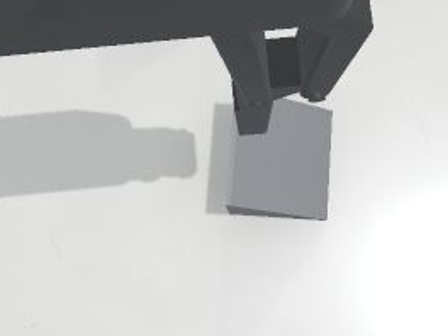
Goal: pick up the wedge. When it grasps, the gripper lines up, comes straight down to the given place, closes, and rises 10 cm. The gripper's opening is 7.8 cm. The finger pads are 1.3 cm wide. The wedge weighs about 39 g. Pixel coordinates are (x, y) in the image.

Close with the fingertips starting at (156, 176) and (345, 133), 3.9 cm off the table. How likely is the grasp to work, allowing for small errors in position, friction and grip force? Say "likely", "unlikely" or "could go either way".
unlikely
